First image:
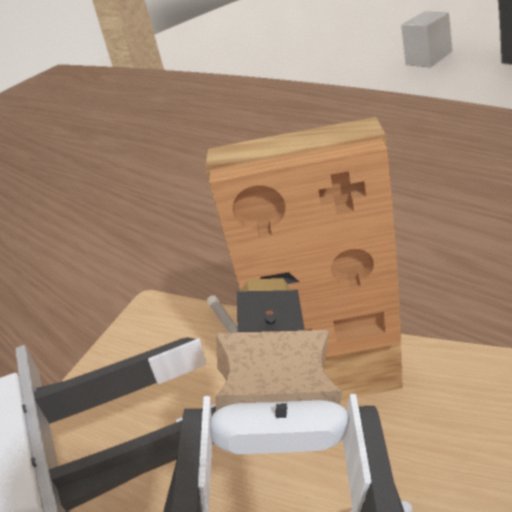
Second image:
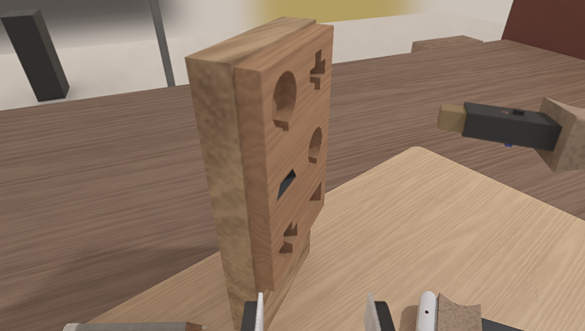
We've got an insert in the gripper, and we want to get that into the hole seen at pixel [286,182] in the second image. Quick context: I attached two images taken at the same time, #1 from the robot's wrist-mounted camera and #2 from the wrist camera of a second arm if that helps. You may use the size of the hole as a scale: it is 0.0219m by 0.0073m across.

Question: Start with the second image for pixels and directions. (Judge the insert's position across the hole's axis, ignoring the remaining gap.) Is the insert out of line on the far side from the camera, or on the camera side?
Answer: On the camera side, 22 mm.
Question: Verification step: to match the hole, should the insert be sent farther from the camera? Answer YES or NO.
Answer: YES
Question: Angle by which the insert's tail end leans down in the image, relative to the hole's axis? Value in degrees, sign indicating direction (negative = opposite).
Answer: -1
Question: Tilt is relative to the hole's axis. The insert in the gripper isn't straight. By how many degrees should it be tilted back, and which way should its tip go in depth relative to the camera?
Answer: 2°, tip away from the camera
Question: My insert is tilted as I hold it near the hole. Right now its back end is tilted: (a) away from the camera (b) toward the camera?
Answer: a
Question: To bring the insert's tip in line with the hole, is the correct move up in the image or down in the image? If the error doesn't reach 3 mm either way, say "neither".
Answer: down
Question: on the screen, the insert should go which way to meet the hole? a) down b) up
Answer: a
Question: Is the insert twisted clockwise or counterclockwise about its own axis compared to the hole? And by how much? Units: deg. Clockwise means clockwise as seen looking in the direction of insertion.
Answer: clockwise, 12°
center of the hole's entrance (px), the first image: (276, 280)
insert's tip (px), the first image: (265, 285)
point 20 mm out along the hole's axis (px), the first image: (278, 308)
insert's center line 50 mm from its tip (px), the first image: (276, 399)
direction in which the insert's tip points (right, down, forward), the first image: [-0.03, -0.50, 0.86]
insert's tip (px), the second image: (439, 114)
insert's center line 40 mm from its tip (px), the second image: (582, 135)
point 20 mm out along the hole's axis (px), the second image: (327, 193)
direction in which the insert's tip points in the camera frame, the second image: [-0.92, -0.21, 0.32]
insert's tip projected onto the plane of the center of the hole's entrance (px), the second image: (286, 89)
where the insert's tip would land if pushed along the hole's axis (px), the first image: (261, 200)
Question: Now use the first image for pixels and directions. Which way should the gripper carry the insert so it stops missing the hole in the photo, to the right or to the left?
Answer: It should carry it to the right.
